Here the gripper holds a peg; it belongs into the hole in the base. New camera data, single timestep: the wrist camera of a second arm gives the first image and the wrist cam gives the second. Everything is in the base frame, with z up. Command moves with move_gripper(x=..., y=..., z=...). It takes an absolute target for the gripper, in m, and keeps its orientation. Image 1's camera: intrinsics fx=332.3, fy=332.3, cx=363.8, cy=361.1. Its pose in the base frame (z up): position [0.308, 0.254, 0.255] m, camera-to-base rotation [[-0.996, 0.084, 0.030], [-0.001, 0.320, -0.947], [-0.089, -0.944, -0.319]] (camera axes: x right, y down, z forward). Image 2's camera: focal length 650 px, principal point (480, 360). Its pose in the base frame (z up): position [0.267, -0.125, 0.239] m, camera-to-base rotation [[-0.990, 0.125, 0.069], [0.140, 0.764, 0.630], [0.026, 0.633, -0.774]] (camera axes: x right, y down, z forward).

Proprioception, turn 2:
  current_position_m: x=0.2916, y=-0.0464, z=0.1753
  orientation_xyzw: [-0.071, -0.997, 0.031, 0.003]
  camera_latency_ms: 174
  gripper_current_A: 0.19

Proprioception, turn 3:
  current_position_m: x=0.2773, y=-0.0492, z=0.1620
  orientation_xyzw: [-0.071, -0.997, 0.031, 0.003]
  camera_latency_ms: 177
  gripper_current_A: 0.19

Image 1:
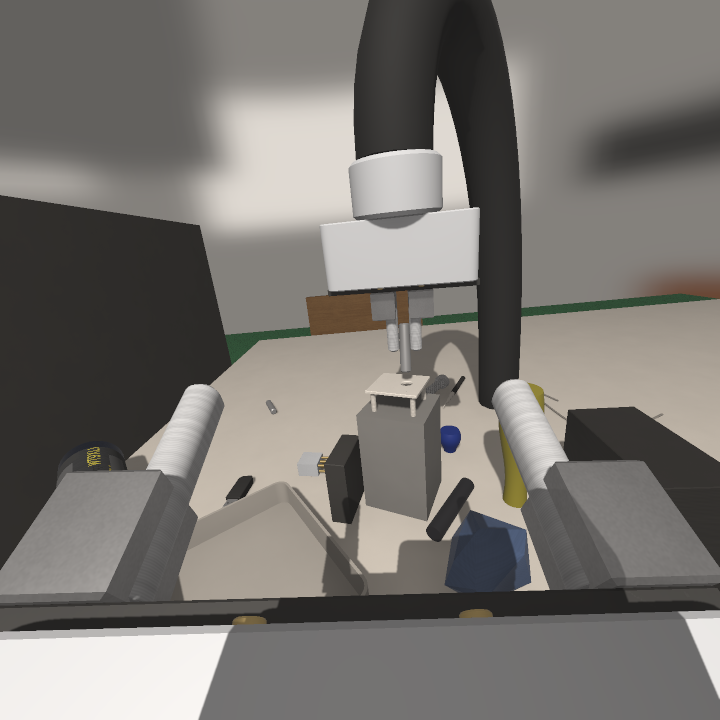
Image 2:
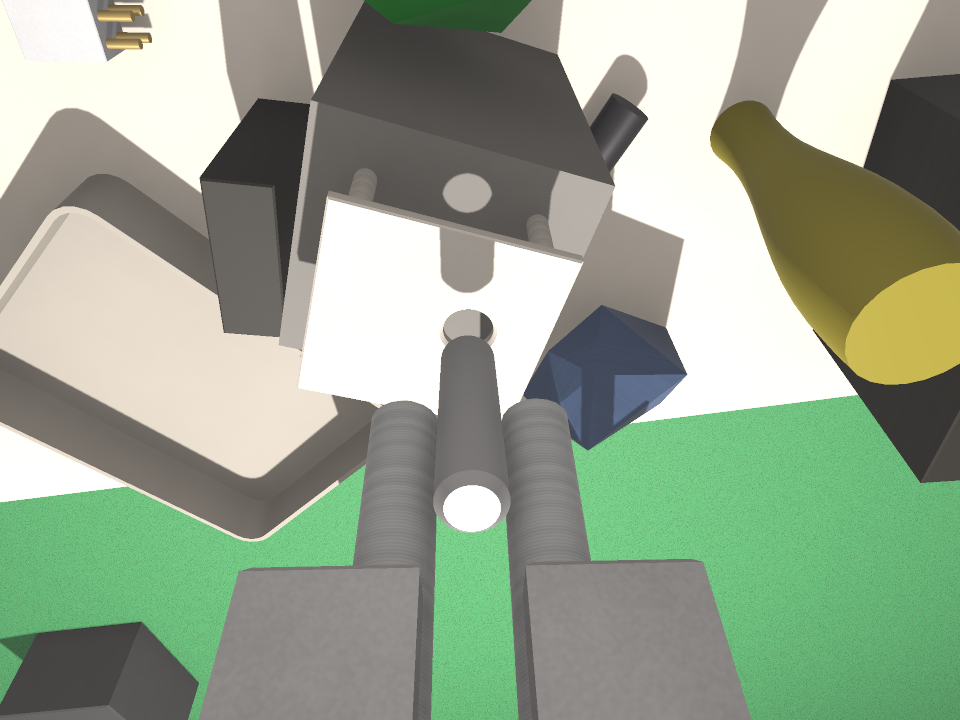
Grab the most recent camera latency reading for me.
177 ms
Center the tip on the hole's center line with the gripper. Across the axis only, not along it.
move_gripper(x=0.2774, y=-0.0471, z=0.1620)
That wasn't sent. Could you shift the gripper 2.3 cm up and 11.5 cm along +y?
move_gripper(x=0.2773, y=0.0658, z=0.1850)
